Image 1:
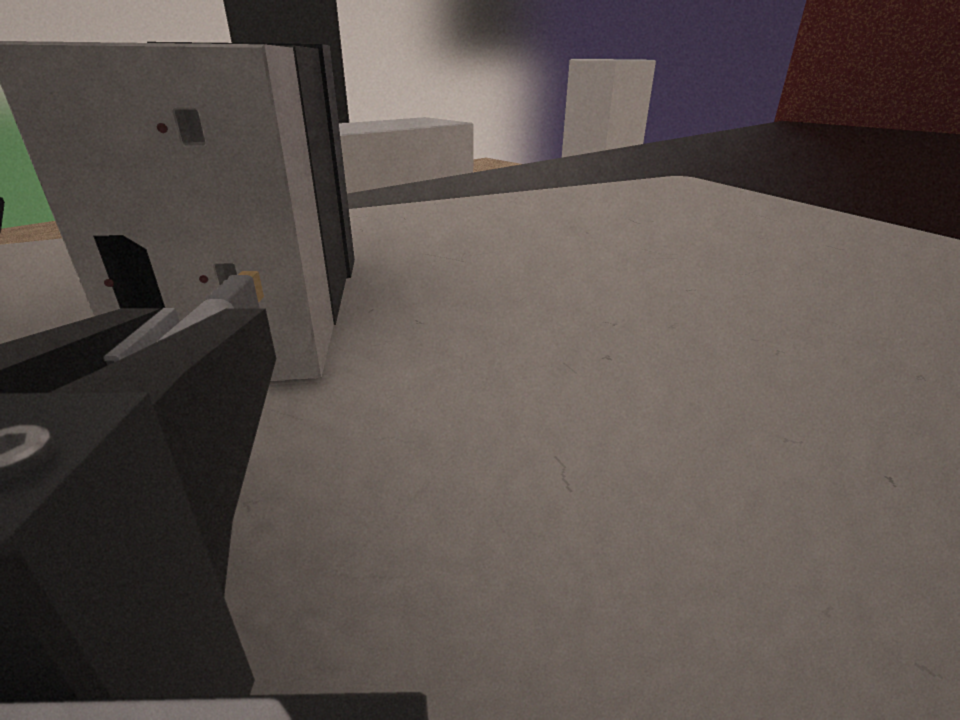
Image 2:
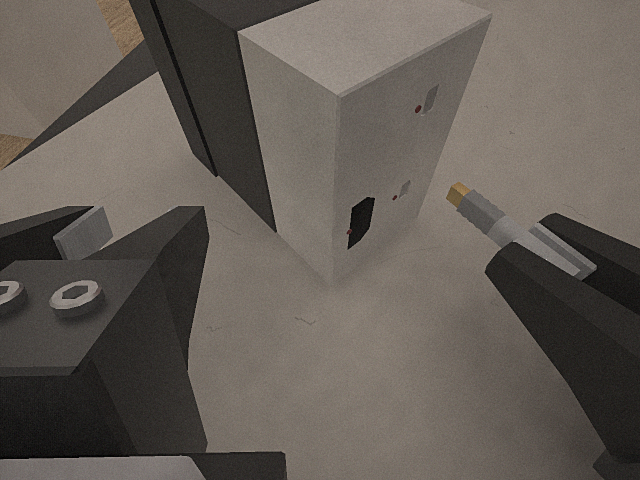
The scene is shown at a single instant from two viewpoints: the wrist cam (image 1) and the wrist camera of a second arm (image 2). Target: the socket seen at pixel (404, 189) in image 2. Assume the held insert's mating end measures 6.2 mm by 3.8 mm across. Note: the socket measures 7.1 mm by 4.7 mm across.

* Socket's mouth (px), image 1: (227, 277)
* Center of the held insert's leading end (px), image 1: (253, 283)
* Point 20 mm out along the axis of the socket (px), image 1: (201, 311)
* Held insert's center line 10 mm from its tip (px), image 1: (236, 301)
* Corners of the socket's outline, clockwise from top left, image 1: (213, 264), (233, 263), (240, 290), (220, 291)
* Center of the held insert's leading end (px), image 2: (452, 189)
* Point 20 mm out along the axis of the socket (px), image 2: (452, 224)
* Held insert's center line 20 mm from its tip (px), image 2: (501, 229)
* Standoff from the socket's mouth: 12 mm
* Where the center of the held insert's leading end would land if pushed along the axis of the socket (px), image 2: (424, 171)
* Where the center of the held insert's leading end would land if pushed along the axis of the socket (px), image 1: (264, 266)
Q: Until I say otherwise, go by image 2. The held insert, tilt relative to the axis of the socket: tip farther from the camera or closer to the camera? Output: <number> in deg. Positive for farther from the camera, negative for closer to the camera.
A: 4.7
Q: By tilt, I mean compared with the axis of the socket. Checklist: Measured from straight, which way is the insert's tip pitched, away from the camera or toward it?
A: The tip is pitched 4.7° away from the camera.
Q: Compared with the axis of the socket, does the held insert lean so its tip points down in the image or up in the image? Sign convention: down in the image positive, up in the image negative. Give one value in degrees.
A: -4.7
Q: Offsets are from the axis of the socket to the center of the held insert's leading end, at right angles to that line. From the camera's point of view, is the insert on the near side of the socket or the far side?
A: The far side.
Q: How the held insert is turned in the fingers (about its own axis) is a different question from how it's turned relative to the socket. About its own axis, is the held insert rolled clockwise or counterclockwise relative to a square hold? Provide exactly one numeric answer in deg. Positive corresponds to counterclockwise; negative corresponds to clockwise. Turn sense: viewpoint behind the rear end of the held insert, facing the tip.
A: 0.0
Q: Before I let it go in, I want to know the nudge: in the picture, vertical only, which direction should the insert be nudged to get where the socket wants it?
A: Down
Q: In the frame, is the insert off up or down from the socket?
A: up
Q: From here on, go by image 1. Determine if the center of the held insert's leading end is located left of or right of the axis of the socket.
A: Right
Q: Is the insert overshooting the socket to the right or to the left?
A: right
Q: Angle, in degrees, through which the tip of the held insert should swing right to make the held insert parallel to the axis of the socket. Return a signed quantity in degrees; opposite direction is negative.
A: -6.7
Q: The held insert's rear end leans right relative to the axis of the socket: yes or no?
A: No
